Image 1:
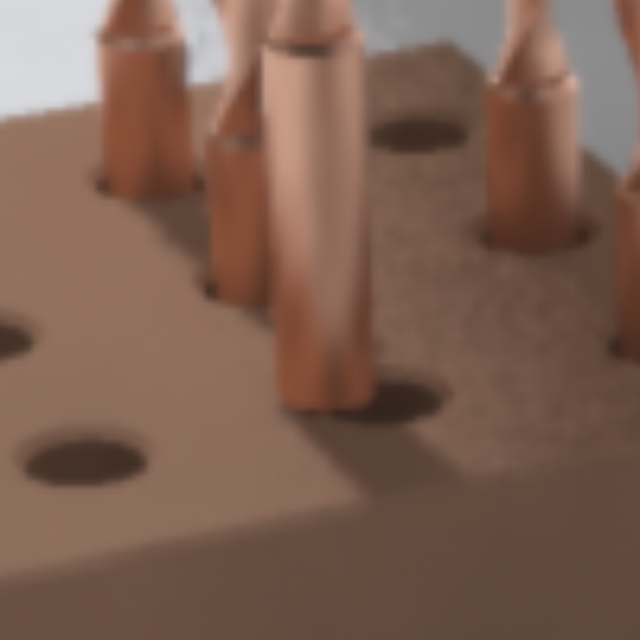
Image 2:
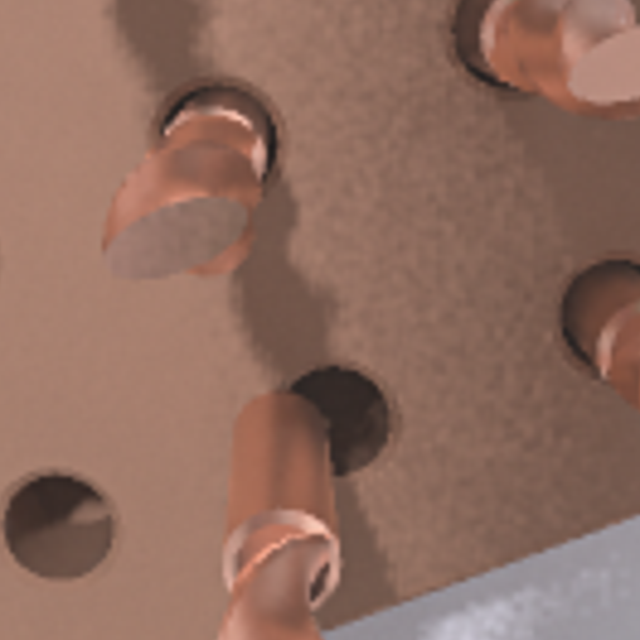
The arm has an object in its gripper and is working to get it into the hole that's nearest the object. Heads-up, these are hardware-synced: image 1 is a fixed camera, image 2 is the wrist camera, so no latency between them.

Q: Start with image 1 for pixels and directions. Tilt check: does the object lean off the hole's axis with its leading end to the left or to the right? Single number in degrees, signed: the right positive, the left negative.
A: -1
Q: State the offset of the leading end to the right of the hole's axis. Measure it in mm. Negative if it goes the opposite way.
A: -5.1
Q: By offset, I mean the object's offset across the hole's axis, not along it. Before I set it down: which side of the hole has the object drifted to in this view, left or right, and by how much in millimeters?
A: Left, 5.1 millimeters
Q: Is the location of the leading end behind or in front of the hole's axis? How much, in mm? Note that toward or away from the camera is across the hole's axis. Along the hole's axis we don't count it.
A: in front, 0.9 mm
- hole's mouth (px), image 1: (382, 395)
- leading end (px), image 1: (326, 398)
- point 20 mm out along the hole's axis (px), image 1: (373, 191)
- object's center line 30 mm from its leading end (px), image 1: (314, 92)
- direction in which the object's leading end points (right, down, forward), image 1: [-0.03, 0.81, 0.58]
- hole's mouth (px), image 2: (333, 424)
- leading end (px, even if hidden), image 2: (280, 434)
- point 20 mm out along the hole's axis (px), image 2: (339, 483)
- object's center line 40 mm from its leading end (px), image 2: (281, 588)
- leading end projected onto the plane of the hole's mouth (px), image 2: (280, 433)
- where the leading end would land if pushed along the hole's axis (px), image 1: (327, 400)
